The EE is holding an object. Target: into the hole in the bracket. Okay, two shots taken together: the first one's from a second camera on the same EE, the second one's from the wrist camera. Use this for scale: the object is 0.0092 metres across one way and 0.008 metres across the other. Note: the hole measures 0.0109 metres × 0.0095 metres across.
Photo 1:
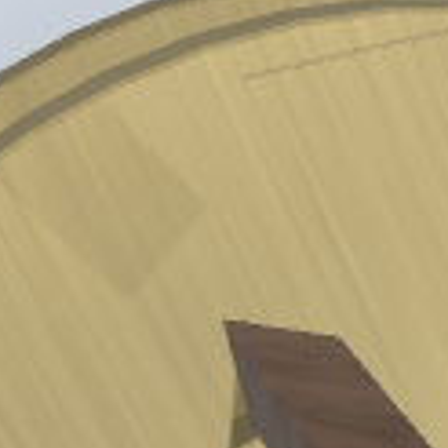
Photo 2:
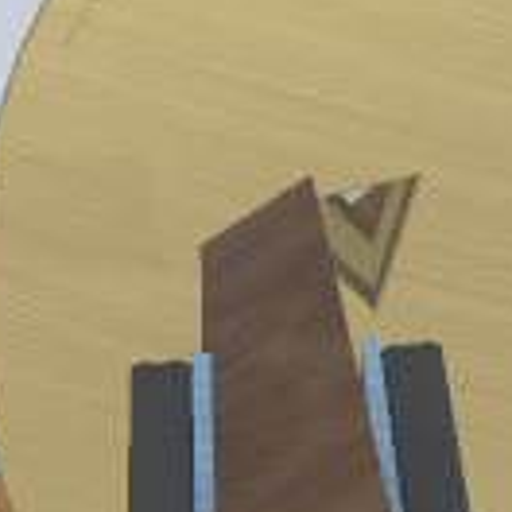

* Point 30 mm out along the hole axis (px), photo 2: [352, 403]
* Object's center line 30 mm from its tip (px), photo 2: [307, 435]

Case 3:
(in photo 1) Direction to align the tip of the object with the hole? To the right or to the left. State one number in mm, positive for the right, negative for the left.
2.0
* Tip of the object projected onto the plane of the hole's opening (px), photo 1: [249, 332]

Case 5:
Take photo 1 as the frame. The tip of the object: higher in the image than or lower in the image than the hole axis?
Higher

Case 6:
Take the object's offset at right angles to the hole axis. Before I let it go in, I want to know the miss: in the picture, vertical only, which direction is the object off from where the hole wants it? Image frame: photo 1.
Up
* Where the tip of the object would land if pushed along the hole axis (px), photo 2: [281, 213]
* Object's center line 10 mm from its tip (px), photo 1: [318, 427]
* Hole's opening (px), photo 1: [276, 389]

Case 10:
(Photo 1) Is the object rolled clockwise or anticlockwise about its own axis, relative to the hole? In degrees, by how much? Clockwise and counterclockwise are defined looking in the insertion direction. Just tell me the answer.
Anticlockwise, 20°

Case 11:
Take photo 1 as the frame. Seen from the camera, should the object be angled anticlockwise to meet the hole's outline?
No
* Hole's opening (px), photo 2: [353, 234]
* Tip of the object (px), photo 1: [271, 360]

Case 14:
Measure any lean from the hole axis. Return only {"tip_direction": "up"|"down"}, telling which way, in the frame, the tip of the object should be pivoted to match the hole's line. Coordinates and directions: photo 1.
{"tip_direction": "down"}
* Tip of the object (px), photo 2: [277, 238]
